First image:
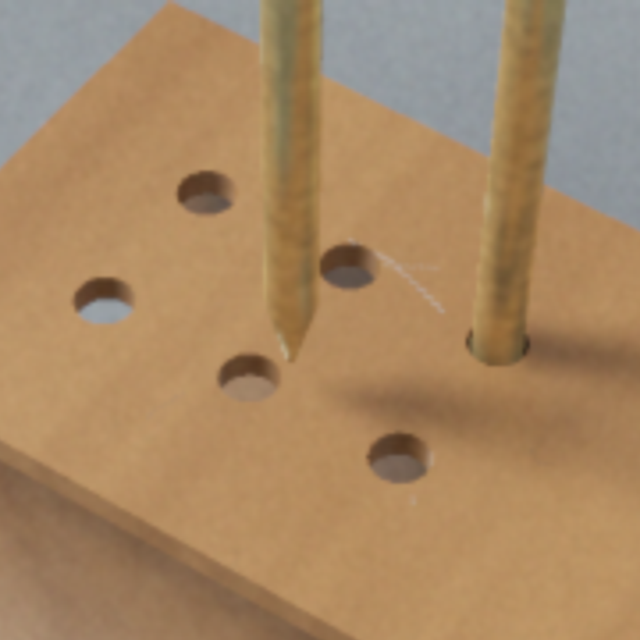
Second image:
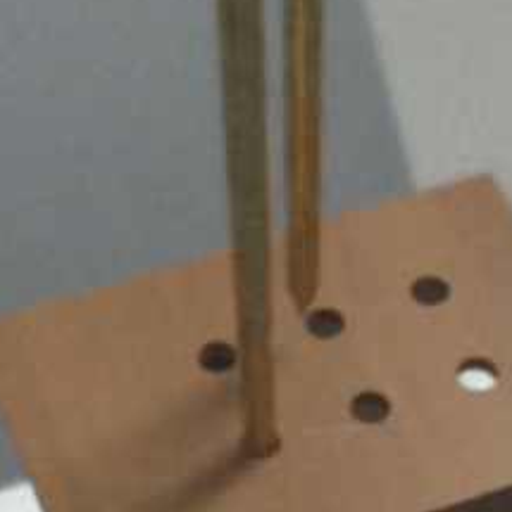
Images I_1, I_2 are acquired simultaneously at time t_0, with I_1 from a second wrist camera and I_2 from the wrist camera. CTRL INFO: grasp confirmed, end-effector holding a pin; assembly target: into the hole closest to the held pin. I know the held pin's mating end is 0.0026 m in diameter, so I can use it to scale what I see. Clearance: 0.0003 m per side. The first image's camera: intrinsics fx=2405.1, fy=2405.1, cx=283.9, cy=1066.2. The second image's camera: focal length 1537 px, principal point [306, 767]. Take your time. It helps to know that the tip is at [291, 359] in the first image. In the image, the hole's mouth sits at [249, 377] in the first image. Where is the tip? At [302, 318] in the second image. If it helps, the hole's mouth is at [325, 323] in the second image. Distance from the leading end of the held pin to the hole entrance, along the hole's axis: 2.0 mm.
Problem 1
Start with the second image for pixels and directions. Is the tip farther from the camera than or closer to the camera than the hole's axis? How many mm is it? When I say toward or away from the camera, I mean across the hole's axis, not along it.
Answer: 1.3 mm closer
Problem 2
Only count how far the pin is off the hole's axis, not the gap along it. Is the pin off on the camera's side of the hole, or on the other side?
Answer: the camera's side
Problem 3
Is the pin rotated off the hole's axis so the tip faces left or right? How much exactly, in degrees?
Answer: 0°
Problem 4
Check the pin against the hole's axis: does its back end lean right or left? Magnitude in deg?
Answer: 0°
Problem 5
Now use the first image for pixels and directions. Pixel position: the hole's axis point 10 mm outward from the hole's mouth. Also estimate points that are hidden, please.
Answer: [246, 221]
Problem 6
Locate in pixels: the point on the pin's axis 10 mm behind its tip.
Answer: [291, 198]
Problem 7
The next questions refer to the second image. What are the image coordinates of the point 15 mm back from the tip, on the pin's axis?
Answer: [303, 158]
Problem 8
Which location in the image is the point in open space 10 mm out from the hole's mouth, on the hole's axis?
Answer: [326, 223]
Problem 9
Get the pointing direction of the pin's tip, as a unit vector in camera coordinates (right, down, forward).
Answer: [0.00, 0.44, 0.90]
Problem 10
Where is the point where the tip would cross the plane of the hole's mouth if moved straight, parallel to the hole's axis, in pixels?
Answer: [302, 336]
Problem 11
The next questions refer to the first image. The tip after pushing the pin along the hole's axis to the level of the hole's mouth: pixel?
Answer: [291, 388]
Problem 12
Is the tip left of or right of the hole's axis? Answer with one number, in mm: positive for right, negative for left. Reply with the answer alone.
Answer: 2.0
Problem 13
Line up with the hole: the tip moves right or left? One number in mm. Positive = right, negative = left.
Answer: -2.0
